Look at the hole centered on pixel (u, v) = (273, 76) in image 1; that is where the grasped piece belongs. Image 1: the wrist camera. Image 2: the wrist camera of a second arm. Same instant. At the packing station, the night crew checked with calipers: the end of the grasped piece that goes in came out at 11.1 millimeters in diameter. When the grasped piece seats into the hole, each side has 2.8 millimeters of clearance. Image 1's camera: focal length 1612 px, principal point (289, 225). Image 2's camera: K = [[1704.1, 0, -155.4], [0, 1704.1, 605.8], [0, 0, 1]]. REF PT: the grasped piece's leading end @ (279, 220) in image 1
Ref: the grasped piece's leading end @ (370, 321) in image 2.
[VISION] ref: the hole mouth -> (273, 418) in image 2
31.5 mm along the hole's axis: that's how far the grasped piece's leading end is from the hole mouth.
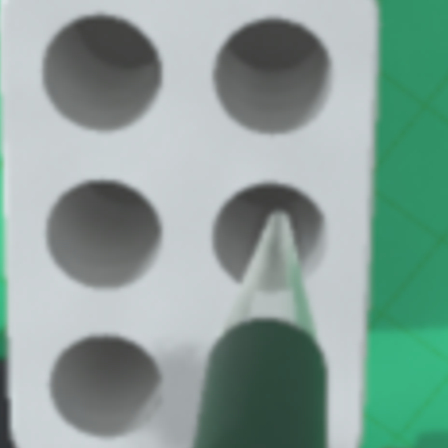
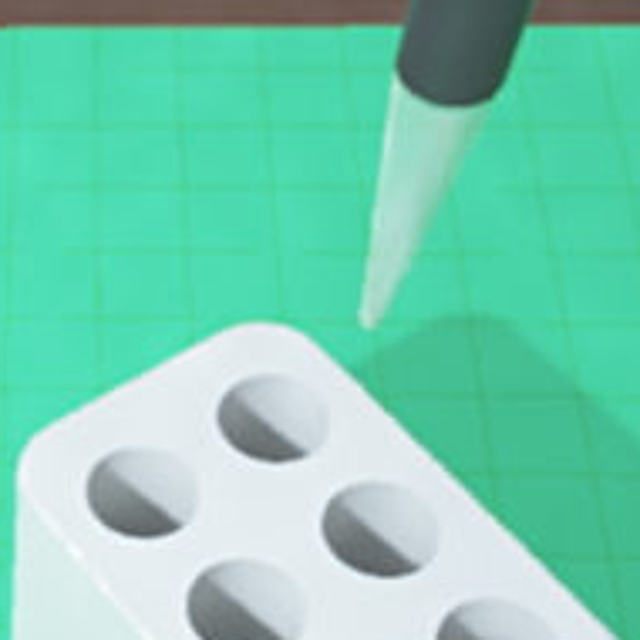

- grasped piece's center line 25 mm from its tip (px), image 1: (272, 299)
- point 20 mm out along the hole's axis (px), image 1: (273, 110)
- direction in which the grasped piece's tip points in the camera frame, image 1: [0.02, -0.34, 0.94]
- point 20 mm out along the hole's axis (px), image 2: (294, 328)
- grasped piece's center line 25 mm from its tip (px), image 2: (412, 187)
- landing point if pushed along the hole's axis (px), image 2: (327, 466)
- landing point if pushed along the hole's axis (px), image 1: (277, 154)
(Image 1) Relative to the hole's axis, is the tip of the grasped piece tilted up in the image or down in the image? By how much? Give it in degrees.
2° up
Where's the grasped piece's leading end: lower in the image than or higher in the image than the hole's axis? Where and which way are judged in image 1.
lower
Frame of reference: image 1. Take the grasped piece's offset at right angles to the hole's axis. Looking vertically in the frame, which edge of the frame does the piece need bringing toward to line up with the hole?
The top edge
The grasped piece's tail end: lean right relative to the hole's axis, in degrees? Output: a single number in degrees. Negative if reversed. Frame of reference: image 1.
-2
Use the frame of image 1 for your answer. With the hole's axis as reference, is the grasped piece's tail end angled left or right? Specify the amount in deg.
2° left
